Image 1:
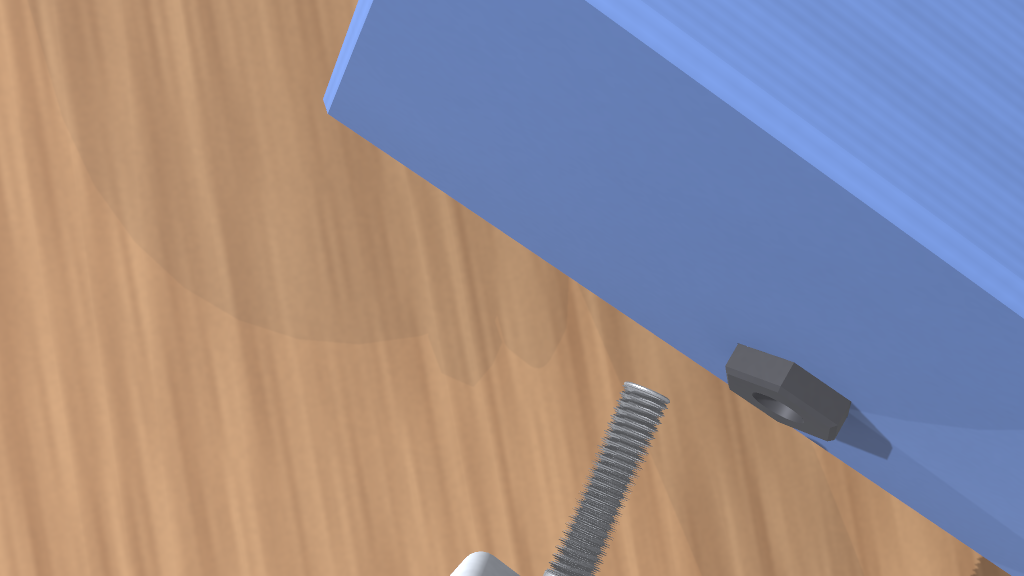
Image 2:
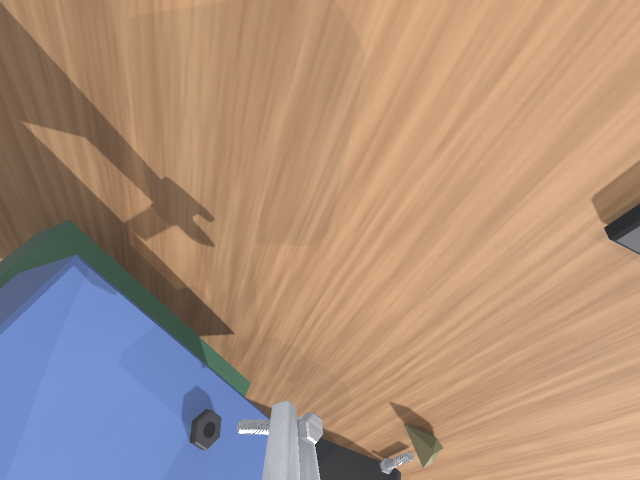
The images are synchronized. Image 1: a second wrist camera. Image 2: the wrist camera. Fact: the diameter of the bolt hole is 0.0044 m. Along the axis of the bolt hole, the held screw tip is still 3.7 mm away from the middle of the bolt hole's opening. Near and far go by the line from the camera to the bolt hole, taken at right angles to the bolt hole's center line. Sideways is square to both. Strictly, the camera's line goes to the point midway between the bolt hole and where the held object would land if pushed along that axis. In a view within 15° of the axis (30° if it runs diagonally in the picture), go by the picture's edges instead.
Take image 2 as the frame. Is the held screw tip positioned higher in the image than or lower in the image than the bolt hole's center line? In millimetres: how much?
higher, 1.9 mm
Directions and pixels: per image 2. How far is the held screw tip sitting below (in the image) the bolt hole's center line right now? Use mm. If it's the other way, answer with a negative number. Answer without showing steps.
-1.9
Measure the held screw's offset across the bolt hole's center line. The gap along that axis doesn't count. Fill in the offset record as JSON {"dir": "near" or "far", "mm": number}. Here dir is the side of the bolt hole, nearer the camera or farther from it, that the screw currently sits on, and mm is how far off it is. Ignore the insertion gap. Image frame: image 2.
{"dir": "far", "mm": 9.1}
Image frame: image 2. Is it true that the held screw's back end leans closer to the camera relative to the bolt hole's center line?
yes
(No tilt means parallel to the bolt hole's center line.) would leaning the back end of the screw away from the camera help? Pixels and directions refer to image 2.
yes
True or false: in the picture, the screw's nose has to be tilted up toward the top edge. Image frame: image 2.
True
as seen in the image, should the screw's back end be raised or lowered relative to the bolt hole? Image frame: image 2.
it should be lowered.
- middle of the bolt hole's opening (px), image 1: (777, 407)
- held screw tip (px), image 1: (647, 390)
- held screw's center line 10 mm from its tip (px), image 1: (598, 510)
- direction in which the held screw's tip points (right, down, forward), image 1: [0.40, -0.91, 0.14]
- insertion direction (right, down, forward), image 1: [0.52, -0.83, 0.17]
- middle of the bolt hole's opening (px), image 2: (209, 429)
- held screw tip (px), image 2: (241, 426)
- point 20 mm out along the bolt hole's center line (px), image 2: (262, 437)
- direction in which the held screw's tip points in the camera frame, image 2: [-0.77, 0.29, 0.56]
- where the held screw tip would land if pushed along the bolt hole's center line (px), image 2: (233, 425)
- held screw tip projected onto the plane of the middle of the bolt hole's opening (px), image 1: (671, 351)
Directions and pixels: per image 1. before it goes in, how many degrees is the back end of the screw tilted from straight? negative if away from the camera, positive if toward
-4°
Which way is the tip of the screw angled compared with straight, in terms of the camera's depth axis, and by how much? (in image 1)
Toward the camera, 4°
